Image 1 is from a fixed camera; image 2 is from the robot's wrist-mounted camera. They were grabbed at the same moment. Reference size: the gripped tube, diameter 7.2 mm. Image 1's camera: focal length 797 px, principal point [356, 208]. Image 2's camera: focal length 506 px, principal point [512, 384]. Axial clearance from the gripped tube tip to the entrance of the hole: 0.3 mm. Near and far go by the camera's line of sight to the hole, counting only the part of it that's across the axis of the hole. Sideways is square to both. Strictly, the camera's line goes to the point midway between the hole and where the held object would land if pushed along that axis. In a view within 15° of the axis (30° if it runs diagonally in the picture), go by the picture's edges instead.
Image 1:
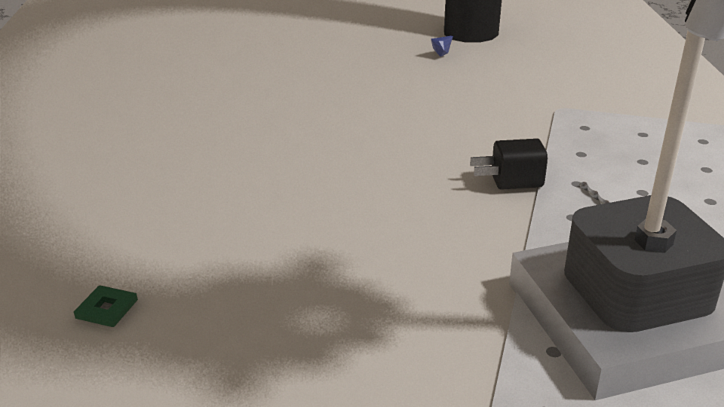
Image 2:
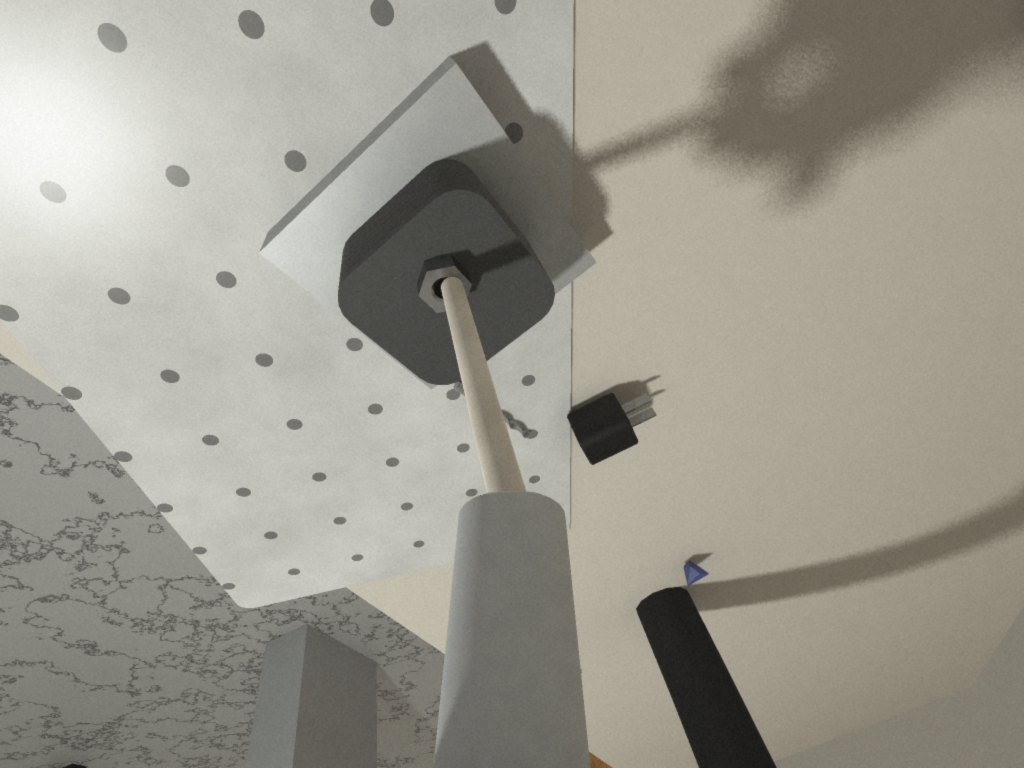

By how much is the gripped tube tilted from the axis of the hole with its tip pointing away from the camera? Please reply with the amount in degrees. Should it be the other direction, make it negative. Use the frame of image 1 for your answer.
+2
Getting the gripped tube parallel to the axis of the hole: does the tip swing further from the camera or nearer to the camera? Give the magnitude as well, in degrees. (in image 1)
2° nearer
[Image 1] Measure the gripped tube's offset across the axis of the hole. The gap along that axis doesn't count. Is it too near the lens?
Yes
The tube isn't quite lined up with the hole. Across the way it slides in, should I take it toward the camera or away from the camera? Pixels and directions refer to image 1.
away
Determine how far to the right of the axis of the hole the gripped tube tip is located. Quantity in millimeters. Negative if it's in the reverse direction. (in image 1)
-2.2
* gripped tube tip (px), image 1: [652, 227]
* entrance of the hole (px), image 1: [657, 228]
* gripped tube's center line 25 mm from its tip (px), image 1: [662, 184]
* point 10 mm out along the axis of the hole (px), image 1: [661, 210]
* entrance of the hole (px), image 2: [445, 290]
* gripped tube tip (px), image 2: [452, 287]
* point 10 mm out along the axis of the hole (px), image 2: [448, 305]
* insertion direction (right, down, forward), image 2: [-0.21, -0.61, 0.76]
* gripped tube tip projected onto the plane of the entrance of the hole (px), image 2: [452, 286]
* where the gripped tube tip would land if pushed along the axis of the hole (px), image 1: [652, 228]
